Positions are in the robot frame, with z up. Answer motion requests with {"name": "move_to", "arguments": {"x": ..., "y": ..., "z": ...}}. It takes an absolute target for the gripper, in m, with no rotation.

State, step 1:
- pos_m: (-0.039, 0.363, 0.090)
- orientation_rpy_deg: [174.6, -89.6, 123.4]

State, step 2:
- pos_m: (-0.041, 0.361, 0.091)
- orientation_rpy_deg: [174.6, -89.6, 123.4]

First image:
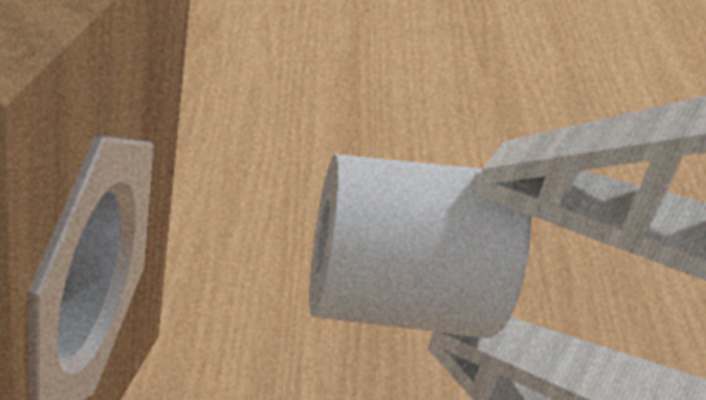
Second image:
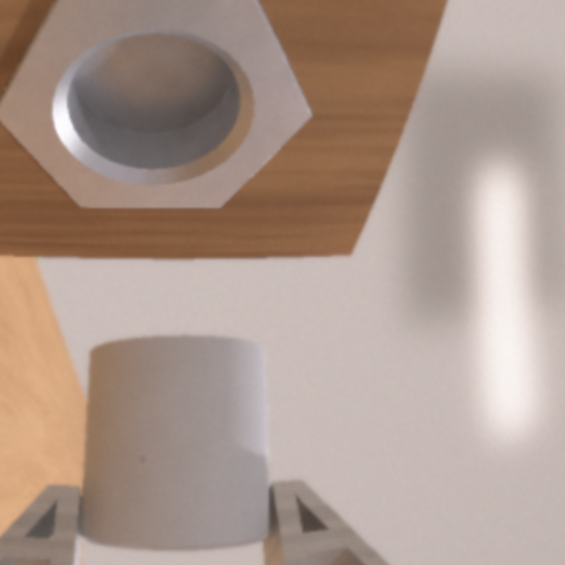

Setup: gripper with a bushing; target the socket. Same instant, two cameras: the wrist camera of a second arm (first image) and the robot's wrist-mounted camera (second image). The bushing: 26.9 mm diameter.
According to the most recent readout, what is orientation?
[174.6, -89.6, 123.4]
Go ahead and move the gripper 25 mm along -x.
{"name": "move_to", "arguments": {"x": -0.066, "y": 0.361, "z": 0.091}}
